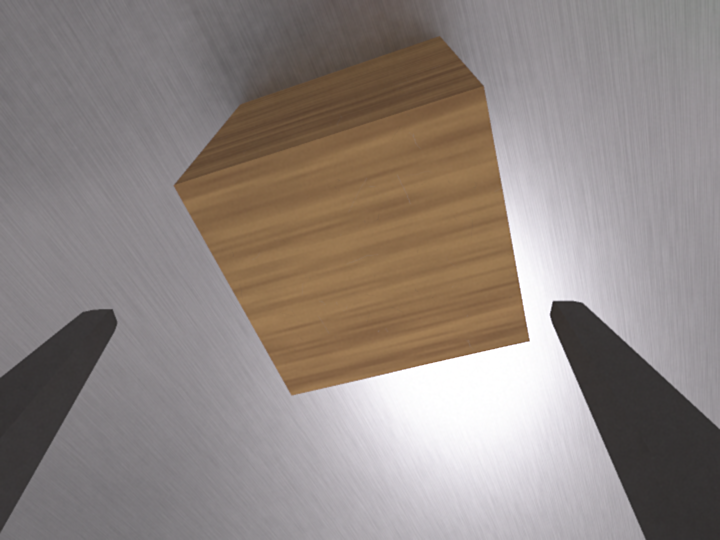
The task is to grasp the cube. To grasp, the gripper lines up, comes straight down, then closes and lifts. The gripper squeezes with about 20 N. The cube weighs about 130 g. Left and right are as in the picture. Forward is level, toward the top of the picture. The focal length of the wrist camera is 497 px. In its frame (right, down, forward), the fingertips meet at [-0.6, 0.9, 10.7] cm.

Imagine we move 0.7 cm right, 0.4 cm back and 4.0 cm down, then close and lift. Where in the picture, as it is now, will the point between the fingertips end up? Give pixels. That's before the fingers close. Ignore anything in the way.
[362, 239]

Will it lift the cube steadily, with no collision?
Yes
